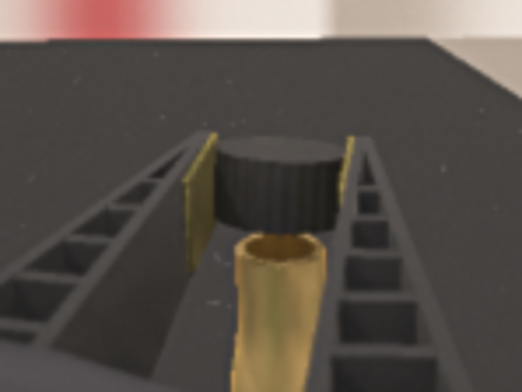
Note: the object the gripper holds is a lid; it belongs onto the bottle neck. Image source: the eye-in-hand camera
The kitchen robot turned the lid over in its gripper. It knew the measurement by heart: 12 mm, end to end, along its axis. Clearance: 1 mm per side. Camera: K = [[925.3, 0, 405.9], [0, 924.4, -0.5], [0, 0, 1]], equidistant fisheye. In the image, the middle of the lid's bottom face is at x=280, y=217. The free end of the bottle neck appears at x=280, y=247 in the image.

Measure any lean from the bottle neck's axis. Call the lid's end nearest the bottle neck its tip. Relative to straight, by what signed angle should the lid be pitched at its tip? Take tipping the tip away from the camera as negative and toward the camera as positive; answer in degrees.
-6°
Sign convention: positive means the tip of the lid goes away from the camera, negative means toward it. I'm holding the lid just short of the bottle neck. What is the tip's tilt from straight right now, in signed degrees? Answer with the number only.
-6
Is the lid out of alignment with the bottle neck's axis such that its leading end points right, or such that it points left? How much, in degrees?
left, 2 degrees
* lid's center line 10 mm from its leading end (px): x=282, y=162
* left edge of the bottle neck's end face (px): x=236, y=247
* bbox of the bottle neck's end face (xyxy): [236, 231, 324, 265]
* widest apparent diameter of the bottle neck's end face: 89 px
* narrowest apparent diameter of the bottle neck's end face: 34 px
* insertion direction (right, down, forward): [-0.03, 0.99, 0.13]
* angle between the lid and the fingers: 100 degrees
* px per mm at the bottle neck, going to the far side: 2.2
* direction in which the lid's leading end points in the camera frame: [-0.06, 1.00, 0.02]
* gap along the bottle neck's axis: 5.7 mm
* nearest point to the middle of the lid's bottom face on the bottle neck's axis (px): x=280, y=217
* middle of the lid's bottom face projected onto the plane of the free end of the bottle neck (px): x=280, y=247
